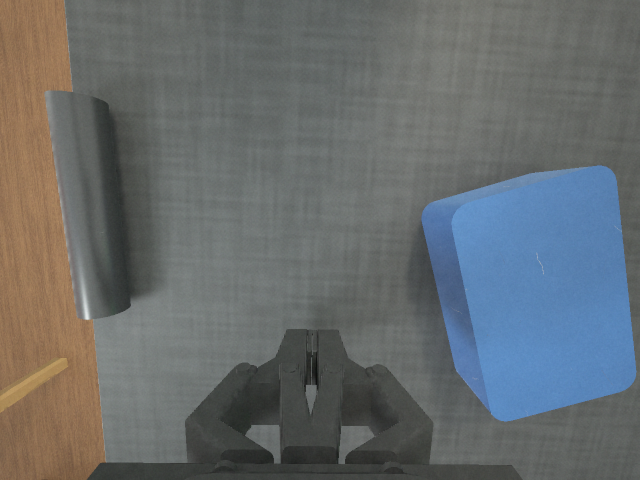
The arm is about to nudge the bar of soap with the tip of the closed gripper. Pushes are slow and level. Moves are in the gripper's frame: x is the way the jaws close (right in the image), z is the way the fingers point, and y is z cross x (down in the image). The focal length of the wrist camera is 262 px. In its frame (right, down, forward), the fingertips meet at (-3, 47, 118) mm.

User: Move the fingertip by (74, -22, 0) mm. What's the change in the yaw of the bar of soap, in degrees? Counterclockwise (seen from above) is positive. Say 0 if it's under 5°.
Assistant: 0
